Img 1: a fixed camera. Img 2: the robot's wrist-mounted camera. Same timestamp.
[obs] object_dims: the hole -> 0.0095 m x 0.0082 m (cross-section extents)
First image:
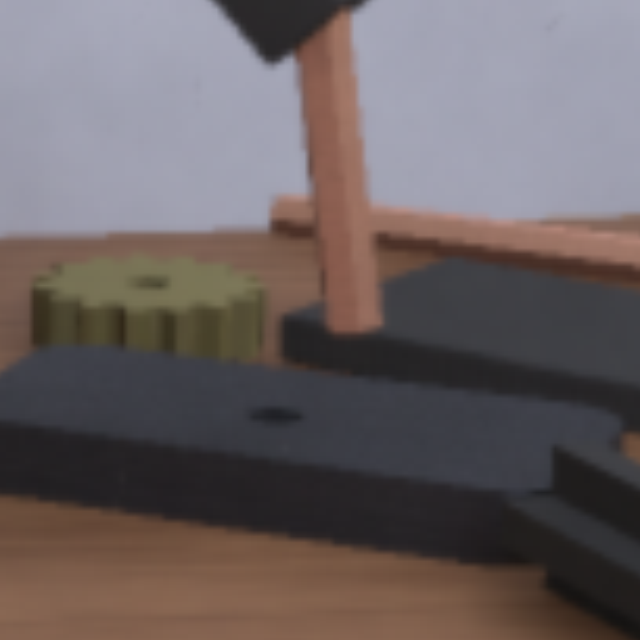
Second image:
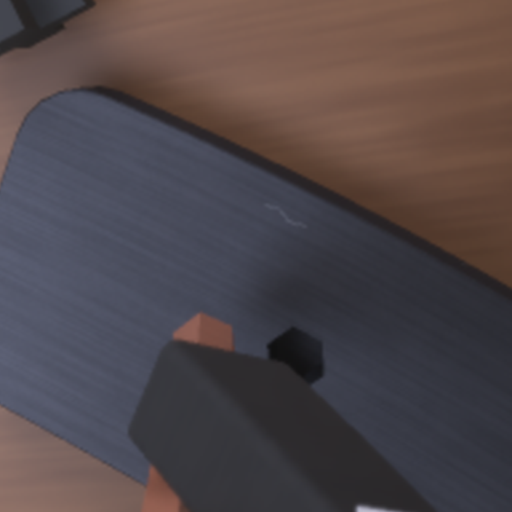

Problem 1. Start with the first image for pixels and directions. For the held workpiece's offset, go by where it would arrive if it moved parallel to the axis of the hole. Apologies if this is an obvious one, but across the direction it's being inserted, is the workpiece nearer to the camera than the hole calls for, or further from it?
nearer
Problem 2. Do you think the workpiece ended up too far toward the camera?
Yes
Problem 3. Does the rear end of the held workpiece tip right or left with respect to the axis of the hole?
left
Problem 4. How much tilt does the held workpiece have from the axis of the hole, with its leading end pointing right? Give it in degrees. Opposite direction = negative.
8
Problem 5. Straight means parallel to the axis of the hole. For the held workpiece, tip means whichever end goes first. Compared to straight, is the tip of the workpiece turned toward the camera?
Yes
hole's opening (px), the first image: [275, 415]
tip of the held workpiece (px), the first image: [353, 330]
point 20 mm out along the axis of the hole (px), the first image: [280, 295]
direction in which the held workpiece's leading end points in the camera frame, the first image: [0.16, 0.96, 0.22]
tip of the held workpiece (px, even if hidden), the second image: [204, 345]
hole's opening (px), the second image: [295, 359]
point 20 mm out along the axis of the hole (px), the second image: [281, 397]
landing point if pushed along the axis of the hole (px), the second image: [222, 320]
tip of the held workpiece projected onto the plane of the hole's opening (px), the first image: [349, 425]
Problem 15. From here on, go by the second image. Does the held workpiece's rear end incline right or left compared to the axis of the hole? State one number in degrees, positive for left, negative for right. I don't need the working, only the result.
-9
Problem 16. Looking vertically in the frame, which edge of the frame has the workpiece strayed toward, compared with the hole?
The top edge
